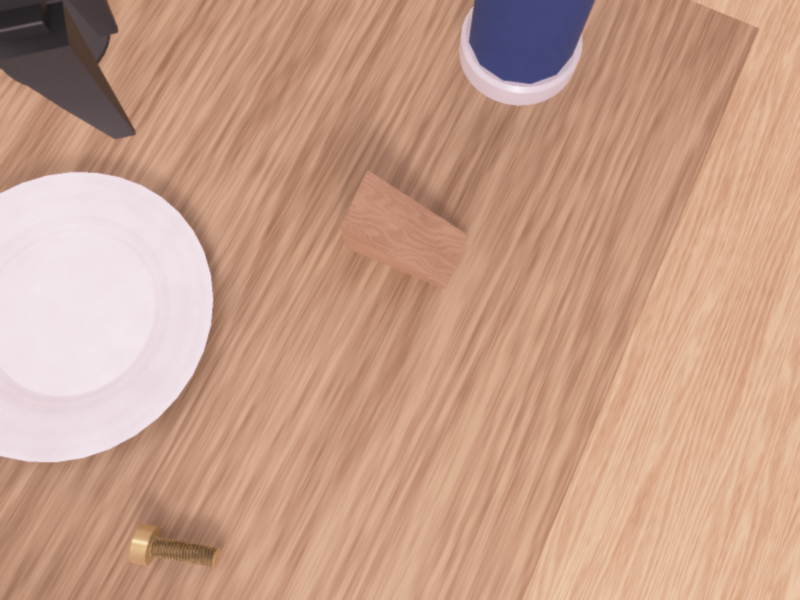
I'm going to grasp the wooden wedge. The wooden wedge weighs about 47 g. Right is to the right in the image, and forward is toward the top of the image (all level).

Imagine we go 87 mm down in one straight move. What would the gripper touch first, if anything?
Nothing
